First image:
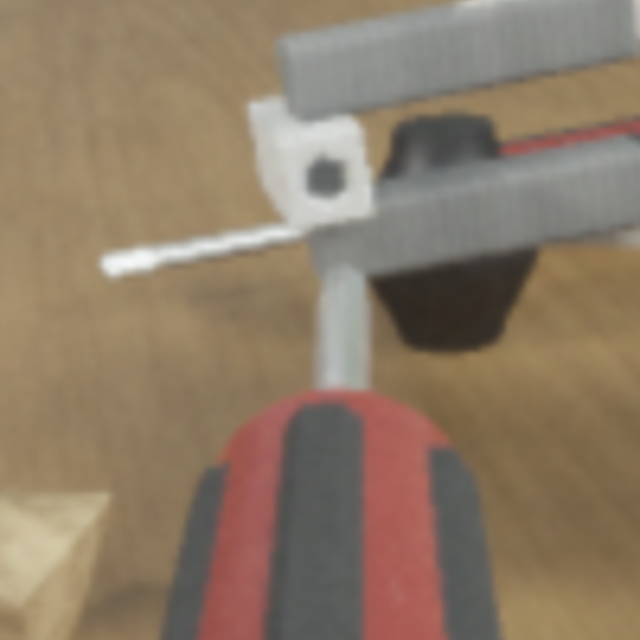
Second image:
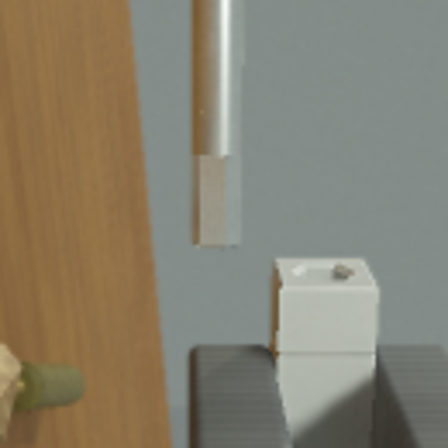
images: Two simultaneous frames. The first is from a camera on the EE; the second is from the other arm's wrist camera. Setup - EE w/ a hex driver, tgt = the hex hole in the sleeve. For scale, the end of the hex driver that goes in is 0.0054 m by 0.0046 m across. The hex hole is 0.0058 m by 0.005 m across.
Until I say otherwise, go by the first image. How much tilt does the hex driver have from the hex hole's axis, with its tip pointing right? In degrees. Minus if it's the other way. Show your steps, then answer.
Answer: Tip at (343, 285)
50 mm back along its center line: (340, 414)
If it were straight, that would be at (419, 400)
The difference has a component of 77.1 px left
At about 10.94 px/mm, that's 77.1 / 10.94 = 7.0 mm
Its tail end leans asin(7.0 / 50) = 8° that way, so its tip points right
=> 8
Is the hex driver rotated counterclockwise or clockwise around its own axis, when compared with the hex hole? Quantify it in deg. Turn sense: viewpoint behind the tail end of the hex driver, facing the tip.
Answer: Unclear from this view: probably between 33 degrees clockwise and 0 degrees. I'd look again from closer, or from another side.
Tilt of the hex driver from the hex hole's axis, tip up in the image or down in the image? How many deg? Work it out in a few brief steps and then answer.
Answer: Tip at (343, 285)
50 mm back along its center line: (340, 414)
If it were straight, that would be at (419, 400)
The difference has a component of 15.6 px down in the image
At about 10.52 px/mm, that's 15.6 / 10.52 = 1.5 mm
Its tail end leans asin(1.5 / 50) = 2° that way, so its tip points up in the image
=> up, 2 degrees
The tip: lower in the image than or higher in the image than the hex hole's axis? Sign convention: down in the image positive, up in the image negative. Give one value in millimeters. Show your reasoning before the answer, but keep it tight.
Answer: Tip at (343, 285), hex hole at (326, 181)
Gap along the axis ≈ 2.9 mm
Pushed straight in, it lands at (339, 279)
Its miss has a component of 99.0 px down in the image
Scale that way ≈ 8.56 px/mm
Offset = 99.0 / 8.56 = 11.6 mm
=> 11.6
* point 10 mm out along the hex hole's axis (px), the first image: (338, 195)
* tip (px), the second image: (216, 245)
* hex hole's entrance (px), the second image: (323, 271)
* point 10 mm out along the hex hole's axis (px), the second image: (326, 182)
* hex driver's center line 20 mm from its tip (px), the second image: (216, 59)
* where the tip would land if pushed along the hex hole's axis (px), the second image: (215, 270)
